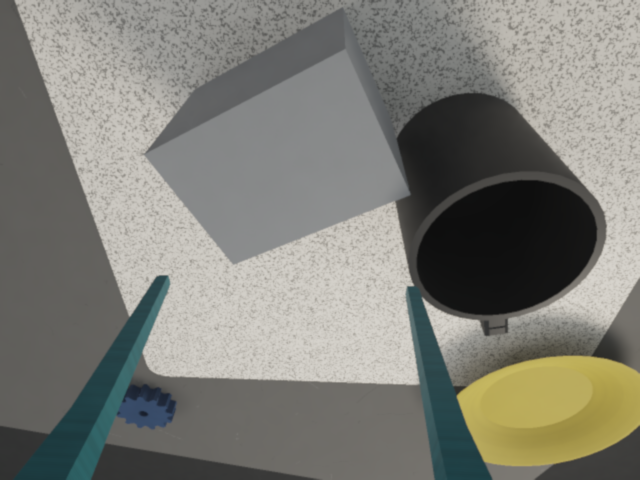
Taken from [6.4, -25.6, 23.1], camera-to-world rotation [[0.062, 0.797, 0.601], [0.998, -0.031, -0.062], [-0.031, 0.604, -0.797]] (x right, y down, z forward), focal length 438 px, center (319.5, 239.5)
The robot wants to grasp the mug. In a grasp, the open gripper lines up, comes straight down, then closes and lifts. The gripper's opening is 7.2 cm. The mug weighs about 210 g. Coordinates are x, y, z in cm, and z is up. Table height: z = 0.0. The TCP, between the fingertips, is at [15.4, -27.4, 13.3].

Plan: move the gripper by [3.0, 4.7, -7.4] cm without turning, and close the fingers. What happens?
It's held firmly, and lifts cleanly.

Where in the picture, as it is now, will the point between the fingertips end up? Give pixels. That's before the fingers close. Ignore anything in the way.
[407, 222]

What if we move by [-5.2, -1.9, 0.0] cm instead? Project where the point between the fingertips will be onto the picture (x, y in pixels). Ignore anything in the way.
[182, 125]

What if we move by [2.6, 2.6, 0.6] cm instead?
[374, 354]

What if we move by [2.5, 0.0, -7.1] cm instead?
[306, 219]

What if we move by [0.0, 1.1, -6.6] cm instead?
[327, 176]

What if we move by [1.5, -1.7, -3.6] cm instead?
[257, 250]

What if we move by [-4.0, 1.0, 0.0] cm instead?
[312, 165]

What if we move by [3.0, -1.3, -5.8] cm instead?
[276, 246]
